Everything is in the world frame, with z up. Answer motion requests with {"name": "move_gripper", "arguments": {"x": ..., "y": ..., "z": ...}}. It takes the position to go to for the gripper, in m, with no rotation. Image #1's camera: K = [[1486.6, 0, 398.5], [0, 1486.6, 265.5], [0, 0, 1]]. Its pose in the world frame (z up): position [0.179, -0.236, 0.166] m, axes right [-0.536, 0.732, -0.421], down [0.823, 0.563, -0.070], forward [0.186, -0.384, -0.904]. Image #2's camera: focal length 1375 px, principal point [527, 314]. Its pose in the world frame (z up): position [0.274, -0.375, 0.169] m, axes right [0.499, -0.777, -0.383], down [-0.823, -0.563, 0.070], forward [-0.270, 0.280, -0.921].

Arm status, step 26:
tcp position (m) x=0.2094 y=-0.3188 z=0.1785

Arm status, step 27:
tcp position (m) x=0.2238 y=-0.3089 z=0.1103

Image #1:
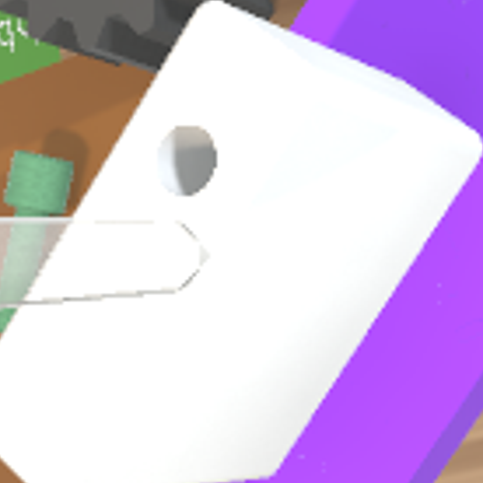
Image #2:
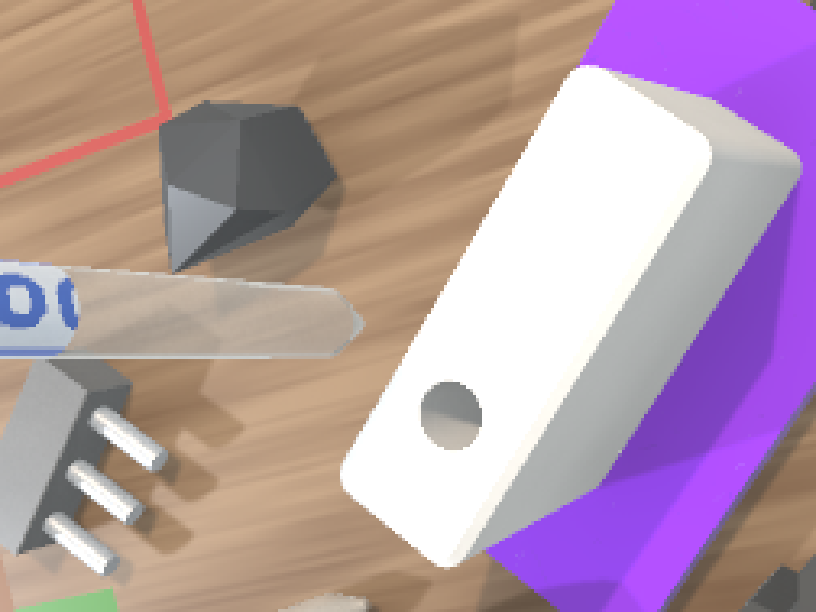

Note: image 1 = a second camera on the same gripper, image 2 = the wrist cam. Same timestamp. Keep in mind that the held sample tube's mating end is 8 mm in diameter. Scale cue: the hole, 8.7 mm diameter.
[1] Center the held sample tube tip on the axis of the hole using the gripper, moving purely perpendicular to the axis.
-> {"name": "move_gripper", "arguments": {"x": 0.2186, "y": -0.3221, "z": 0.1103}}

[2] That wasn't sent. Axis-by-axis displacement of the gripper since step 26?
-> x=0.0144 y=0.0099 z=-0.0682
